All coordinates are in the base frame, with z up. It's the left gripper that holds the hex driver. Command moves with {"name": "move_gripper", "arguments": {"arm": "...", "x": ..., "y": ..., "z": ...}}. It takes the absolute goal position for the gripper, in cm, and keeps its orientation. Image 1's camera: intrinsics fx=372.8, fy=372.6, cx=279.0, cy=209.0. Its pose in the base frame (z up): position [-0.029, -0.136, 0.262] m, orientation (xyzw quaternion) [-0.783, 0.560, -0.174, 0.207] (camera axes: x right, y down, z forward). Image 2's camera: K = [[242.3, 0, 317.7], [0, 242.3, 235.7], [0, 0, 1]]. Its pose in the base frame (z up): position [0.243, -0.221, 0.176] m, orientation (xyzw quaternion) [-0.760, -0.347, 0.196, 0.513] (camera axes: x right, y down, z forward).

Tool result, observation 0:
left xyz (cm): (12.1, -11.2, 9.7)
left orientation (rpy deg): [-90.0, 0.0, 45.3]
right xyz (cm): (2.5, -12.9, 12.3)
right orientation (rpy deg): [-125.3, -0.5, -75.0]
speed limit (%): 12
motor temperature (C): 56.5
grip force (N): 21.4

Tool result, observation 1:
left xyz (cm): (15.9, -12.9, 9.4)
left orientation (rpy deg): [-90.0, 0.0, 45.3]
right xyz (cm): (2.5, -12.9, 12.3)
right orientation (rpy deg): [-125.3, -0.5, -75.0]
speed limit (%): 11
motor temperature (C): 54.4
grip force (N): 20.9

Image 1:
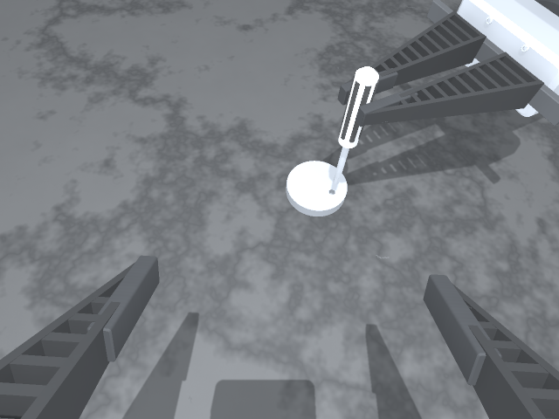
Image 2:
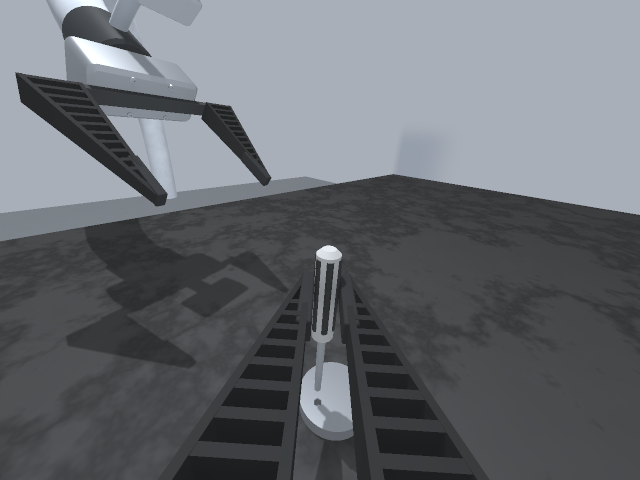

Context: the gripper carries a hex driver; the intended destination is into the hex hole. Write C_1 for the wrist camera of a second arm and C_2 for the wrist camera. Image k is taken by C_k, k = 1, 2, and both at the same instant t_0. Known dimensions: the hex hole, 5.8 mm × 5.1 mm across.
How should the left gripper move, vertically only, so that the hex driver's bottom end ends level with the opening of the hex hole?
{"name": "move_gripper", "arguments": {"arm": "left", "x": 15.9, "y": -12.9, "z": 7.8}}
